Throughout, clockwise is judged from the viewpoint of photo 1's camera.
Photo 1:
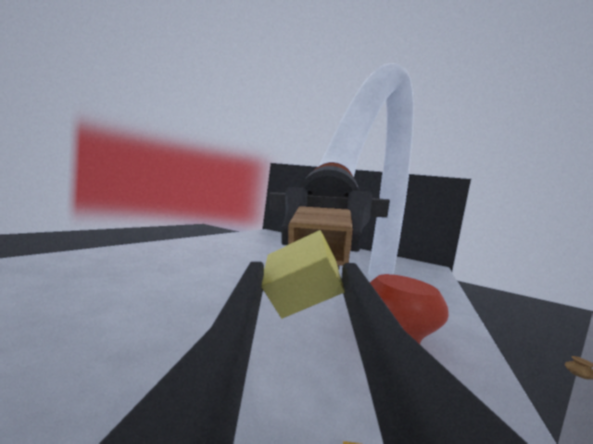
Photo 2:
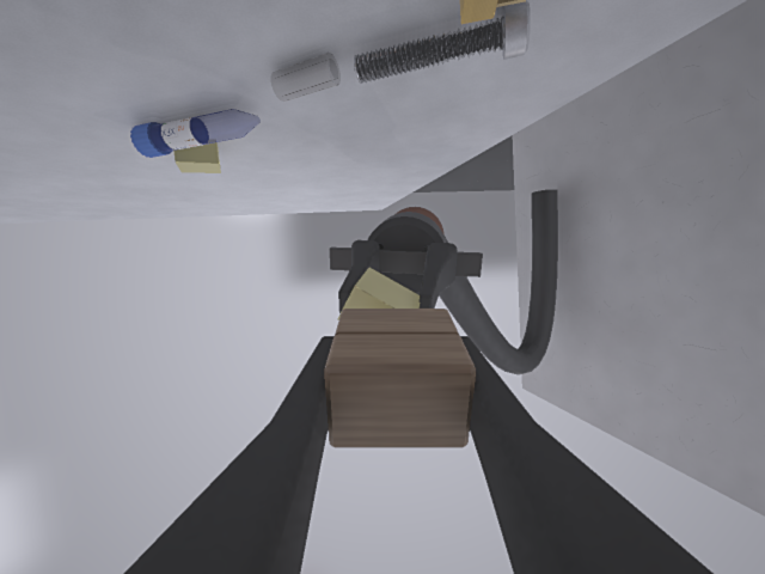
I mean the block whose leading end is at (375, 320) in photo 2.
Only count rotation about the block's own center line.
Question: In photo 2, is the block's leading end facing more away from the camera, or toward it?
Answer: Toward
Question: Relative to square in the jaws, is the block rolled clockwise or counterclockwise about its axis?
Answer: Counterclockwise
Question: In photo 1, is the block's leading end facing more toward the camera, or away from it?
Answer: Away
